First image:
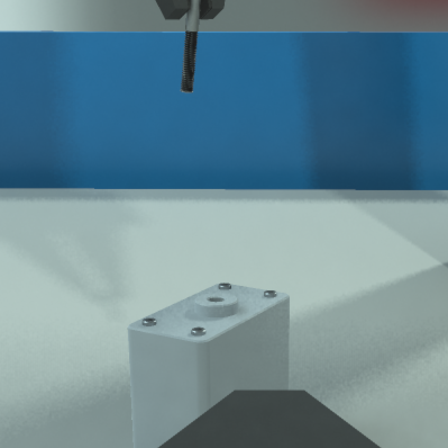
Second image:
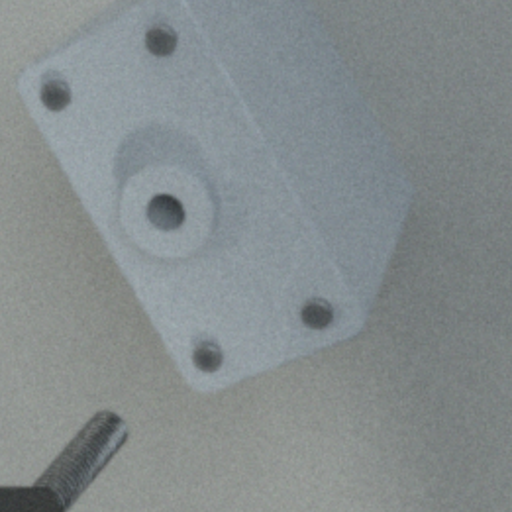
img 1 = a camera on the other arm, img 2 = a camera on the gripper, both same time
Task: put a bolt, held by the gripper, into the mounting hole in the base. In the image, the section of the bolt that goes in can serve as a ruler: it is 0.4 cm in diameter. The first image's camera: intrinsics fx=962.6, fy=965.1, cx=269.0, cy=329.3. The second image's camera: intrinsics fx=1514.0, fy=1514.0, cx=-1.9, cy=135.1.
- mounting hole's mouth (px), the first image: (216, 298)
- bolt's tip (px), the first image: (186, 91)

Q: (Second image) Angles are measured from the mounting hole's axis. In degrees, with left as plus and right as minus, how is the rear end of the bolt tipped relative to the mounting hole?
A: +7°

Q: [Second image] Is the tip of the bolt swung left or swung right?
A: It's swung right.
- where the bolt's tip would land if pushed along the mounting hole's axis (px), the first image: (191, 290)

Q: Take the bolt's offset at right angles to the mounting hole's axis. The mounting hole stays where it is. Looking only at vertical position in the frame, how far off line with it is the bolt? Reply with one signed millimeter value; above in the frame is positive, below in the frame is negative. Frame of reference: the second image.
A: +3.0 mm
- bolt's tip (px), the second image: (110, 426)
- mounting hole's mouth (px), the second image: (164, 213)
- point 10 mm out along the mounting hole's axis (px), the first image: (216, 267)
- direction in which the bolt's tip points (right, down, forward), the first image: [-0.12, 0.91, 0.40]

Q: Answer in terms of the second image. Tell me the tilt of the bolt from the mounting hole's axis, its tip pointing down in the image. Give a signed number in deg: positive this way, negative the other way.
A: -4

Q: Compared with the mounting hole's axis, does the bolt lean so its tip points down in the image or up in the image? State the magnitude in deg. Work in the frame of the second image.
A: up, 4°
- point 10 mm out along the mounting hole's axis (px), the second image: (143, 240)
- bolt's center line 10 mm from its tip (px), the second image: (63, 481)
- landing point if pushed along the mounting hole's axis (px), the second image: (254, 205)
